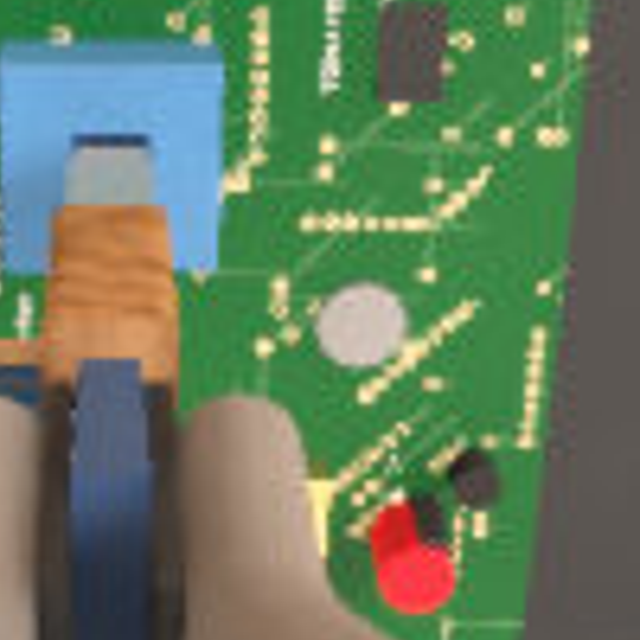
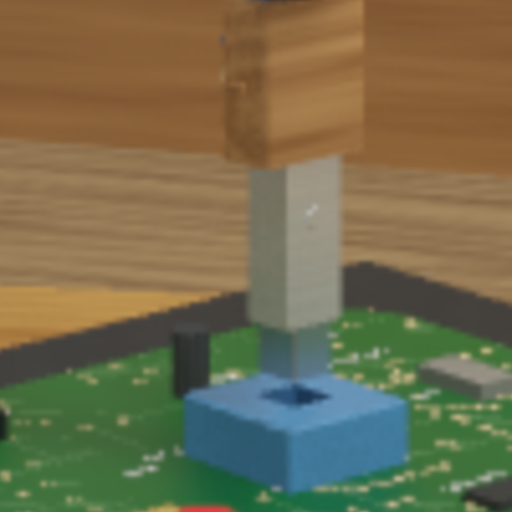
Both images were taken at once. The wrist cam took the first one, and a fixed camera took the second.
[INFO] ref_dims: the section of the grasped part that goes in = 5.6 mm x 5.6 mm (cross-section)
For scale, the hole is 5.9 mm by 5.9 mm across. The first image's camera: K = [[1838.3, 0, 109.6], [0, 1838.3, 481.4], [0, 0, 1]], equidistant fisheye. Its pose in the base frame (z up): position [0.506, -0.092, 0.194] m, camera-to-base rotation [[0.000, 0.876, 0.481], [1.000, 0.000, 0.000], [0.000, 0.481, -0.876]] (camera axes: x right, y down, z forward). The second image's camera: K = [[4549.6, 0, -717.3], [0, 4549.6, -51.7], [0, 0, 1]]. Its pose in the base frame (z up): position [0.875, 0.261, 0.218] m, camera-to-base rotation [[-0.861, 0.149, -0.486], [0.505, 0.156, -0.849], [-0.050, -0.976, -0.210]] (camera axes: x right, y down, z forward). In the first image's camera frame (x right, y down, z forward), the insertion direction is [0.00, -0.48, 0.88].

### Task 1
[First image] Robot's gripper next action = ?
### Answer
It's lined up and straight, so slide it straight in.
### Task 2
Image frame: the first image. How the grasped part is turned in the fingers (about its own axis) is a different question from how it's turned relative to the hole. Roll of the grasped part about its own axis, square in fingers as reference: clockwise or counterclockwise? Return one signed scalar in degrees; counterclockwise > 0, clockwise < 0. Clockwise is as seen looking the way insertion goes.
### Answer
0
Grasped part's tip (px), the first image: (110, 182)
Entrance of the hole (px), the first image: (110, 171)
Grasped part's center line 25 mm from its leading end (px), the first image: (110, 318)
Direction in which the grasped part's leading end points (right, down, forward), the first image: [0.00, -0.48, 0.88]
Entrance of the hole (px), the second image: (294, 396)
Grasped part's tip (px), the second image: (294, 372)
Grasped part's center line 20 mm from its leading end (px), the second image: (294, 192)
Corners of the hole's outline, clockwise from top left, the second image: (254, 394), (296, 384), (334, 397), (293, 408)
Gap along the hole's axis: 2.6 mm
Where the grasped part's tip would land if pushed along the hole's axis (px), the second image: (294, 396)
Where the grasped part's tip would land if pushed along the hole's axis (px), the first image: (110, 171)
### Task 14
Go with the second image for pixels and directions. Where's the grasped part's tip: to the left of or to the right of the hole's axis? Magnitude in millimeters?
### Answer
0.0 mm
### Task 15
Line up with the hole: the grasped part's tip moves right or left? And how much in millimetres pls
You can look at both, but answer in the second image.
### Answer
0.0 mm
